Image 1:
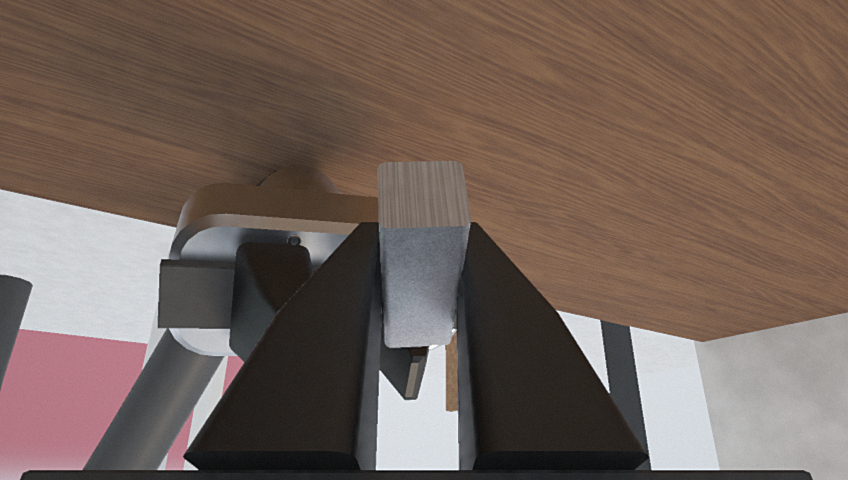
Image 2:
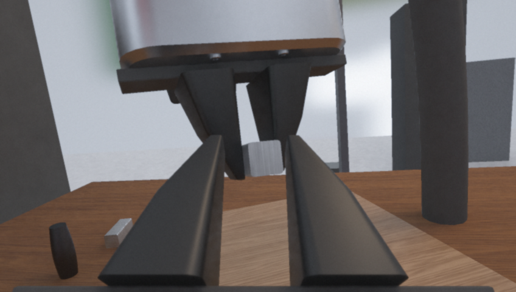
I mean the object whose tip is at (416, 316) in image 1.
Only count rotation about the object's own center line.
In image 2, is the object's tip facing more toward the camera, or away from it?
Toward
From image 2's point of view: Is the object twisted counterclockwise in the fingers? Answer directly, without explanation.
No
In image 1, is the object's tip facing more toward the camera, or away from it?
Away
